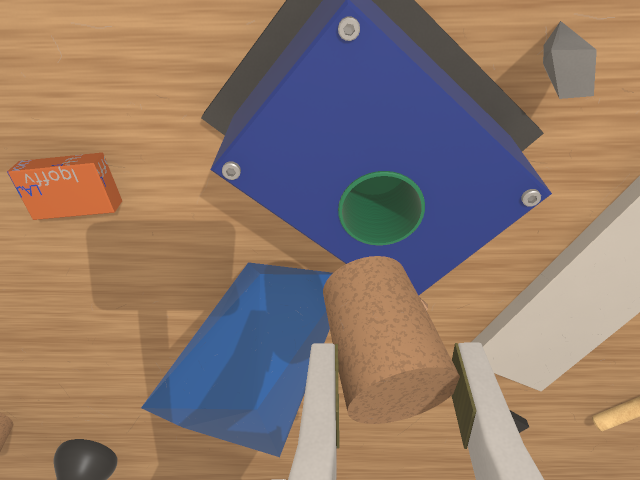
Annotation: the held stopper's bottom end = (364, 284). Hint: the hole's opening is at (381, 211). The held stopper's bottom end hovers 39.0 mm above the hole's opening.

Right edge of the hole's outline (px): (421, 206)
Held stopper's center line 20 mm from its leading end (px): (384, 342)
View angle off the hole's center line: 33°
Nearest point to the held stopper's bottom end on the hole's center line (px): (392, 282)
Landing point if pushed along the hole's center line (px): (358, 213)
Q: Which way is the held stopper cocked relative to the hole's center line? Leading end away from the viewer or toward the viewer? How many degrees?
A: 14° toward
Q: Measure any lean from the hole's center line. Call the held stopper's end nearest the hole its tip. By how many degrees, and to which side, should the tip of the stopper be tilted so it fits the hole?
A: 12° to the right
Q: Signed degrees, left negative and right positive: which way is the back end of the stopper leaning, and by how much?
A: +12°
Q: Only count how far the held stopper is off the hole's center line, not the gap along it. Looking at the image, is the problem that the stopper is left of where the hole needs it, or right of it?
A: It's left of it.
